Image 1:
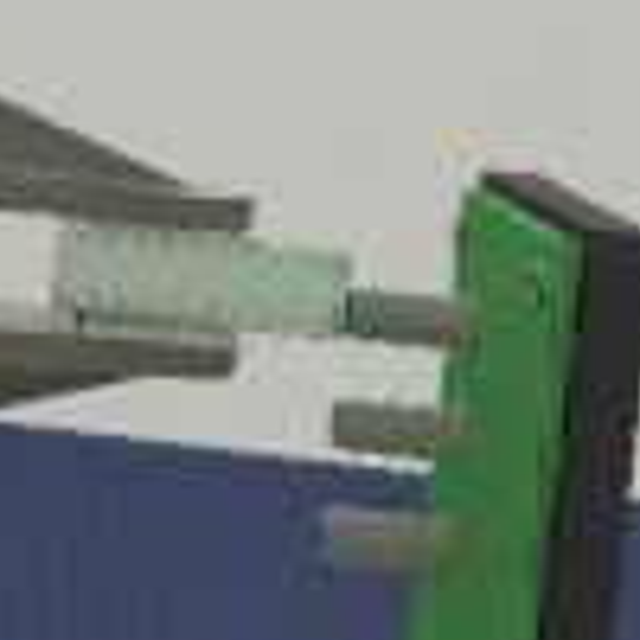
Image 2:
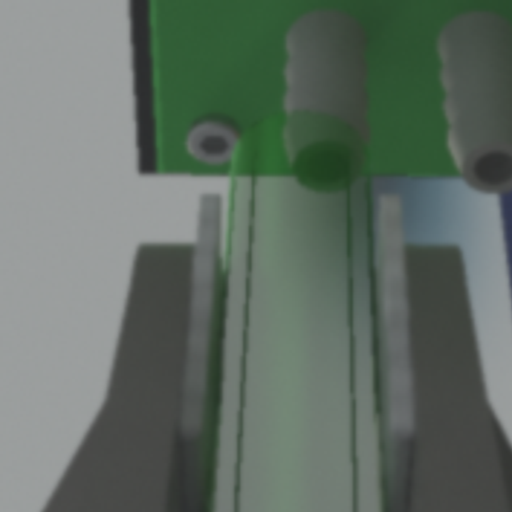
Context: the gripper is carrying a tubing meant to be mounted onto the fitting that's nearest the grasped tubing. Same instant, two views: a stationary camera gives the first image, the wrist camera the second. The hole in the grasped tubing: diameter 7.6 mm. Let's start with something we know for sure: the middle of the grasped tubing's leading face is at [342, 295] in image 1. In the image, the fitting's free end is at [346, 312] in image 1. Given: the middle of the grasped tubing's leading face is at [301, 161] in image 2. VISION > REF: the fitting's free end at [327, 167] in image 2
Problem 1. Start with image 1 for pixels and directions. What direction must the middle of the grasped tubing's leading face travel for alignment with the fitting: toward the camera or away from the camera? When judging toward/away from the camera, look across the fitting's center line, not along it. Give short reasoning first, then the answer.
Image 1: leading end at [342, 295], fitting at [346, 312]
Image 2: leading end at [301, 161], fitting at [327, 167]
Let g be the gap along the axis, d the offset away from image 1's camera, and s the offset downward in image 1
s ≈ -1.9 mm
In image 1 it looks 0.8 mm out along the axis: 0.98 g + 0.17 d = 0.8
In image 2 it looks -0.5 mm out along the axis: 0.69 g + 0.72 d - 0.07 s = -0.5
Solving: g = 1.2 mm, d = -2.0 mm
Final answer: away

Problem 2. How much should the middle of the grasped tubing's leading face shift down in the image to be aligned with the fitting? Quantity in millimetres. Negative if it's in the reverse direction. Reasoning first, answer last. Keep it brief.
Leading end at [342, 295], fitting at [346, 312]
Gap along the axis ≈ 1.1 mm
Pushed straight on, it lands at [351, 296]
Its miss has a component of 15.5 px up in the image
Scale that way ≈ 8.35 px/mm
Offset = 15.5 / 8.35 = 1.9 mm
Final answer: 1.9

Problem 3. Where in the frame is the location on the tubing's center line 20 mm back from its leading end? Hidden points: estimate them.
[179, 277]

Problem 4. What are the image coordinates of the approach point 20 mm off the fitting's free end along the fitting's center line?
[185, 293]

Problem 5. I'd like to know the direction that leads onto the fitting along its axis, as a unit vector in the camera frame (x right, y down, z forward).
[0.99, 0.13, 0.09]

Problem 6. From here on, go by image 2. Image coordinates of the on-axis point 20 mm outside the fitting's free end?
[328, 373]

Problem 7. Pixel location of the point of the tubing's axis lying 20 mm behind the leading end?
[298, 370]

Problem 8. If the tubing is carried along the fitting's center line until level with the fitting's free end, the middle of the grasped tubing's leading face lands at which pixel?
[301, 151]
